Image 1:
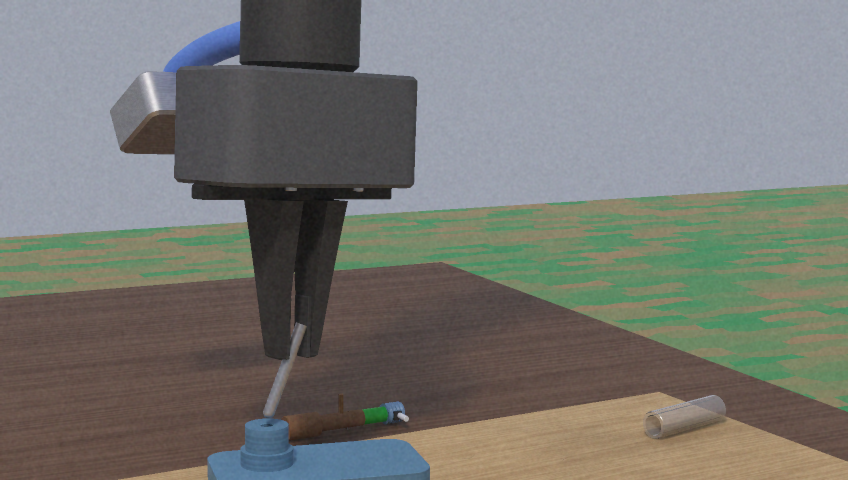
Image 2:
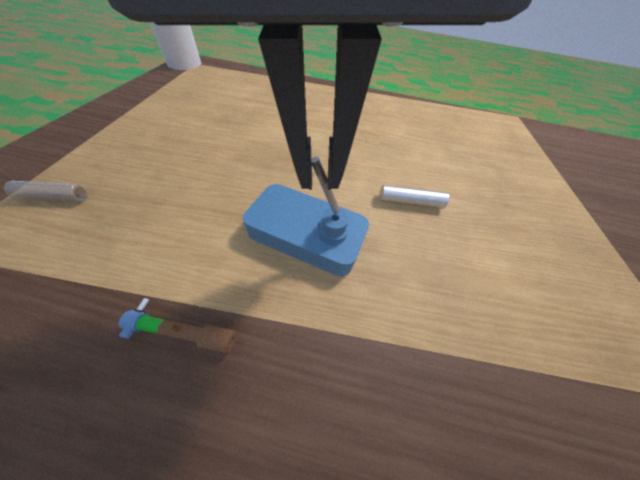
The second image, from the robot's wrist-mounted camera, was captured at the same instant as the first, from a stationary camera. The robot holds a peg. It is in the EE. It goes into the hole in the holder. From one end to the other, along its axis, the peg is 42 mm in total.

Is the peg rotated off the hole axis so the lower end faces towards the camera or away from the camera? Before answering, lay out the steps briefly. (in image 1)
If it were straight, the peg would be seen about 74° from end-on
It's seen about 86° from end-on
Its top leans 86 - 74 = 12° away from the camera, so its lower end points towards the camera
Final answer: Towards

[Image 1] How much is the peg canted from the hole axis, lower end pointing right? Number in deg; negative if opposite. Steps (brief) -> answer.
Lower end at (266, 417)
30 mm back along its center line: (291, 351)
If it were straight, that would be at (266, 348)
The difference has a component of 25.6 px right
At about 2.38 px/mm, that's 25.6 / 2.38 = 10.8 mm
Its top leans asin(10.8 / 30) = 21° that way, so its lower end points left
Final answer: -21

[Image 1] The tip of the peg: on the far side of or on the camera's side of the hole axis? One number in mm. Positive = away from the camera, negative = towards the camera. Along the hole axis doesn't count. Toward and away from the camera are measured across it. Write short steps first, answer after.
Image 1: lower end at (266, 417), hole at (266, 424)
Image 2: lower end at (337, 212), hole at (335, 217)
Let g be the gap along the axis, d the offset away from image 1's camera, and s the offset to the right in image 1
s ≈ 0.1 mm
In image 1 it looks 2.8 mm out along the axis: 0.96 g + 0.29 d = 2.8
In image 2 it looks 3.5 mm out along the axis: 0.66 g - 0.7 d + 0.28 s = 3.5
Solving: g = 3.4 mm, d = -1.7 mm
Final answer: -1.7
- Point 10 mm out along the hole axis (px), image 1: (266, 401)
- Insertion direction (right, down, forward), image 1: [-0.01, 0.99, 0.17]
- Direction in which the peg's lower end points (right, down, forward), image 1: [-0.34, 0.94, -0.08]
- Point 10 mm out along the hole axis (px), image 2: (337, 207)
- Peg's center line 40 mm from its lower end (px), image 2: (316, 162)
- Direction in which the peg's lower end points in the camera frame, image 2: [0.33, 0.56, 0.76]
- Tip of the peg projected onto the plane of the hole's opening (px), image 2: (336, 215)
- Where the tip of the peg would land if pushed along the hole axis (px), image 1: (266, 425)
